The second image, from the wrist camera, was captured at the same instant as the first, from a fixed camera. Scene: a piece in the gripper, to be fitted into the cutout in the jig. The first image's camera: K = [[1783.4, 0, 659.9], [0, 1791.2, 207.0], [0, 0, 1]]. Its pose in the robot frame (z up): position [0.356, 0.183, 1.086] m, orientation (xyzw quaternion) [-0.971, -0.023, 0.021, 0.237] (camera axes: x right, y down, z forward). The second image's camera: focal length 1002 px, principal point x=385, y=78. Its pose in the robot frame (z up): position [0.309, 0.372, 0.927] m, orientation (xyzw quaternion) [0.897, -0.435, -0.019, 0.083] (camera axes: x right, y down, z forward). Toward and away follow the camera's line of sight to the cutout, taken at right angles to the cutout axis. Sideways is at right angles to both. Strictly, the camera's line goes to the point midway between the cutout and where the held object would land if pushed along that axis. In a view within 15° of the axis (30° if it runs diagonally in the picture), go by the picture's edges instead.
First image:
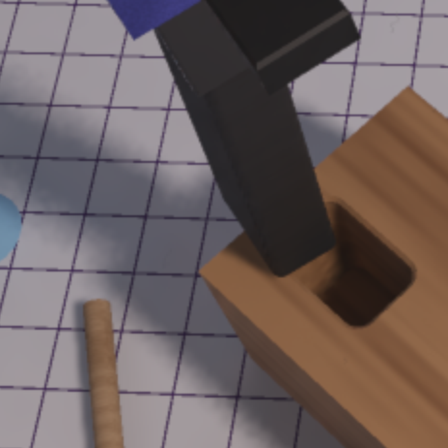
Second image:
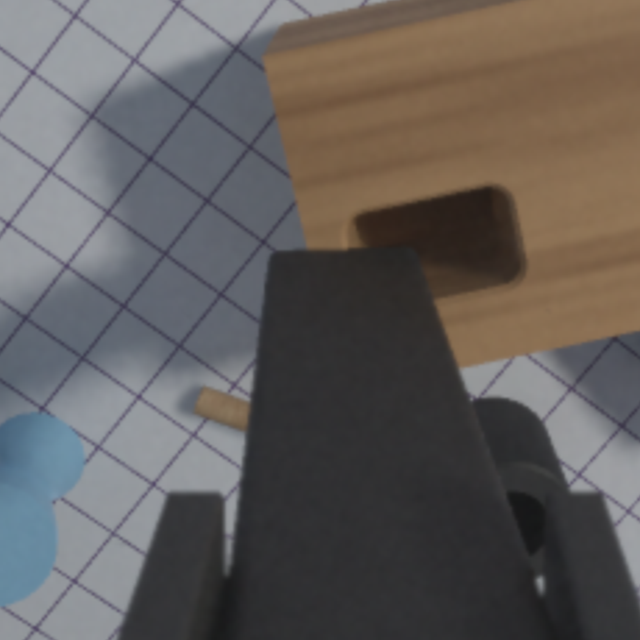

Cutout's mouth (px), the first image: x=342, y=261
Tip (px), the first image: x=278, y=218
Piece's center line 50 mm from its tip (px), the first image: x=230, y=84
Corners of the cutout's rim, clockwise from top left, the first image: x=265, y=249, x=328, y=192, x=419, y=273, x=356, y=332
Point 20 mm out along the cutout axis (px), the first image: x=321, y=213
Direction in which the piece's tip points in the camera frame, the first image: [-0.03, 0.46, 0.89]
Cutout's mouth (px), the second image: x=434, y=251
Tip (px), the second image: x=343, y=291
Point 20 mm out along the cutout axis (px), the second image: x=447, y=300
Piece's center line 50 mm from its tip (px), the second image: x=360, y=449
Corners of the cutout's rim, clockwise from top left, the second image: x=341, y=219, x=506, y=183, x=525, y=282, x=364, y=317
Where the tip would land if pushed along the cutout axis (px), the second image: x=343, y=286
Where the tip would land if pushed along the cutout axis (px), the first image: x=281, y=223
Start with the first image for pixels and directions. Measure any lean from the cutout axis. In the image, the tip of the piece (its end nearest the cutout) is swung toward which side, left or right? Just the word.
left
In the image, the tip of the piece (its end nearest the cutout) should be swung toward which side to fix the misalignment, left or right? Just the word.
right
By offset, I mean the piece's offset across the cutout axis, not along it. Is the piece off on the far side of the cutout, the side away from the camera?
Yes
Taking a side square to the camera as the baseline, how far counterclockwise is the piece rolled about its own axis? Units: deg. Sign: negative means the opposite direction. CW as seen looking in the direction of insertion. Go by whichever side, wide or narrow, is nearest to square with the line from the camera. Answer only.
13
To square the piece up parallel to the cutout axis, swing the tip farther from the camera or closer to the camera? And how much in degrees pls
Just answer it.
Closer, 2°
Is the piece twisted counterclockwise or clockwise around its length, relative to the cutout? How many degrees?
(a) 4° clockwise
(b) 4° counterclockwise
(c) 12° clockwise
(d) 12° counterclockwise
c
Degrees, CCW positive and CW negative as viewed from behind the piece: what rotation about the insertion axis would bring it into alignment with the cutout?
12°
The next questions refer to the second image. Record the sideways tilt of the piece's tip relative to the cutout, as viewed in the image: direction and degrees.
Left, 3°
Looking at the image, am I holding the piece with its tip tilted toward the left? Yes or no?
Yes
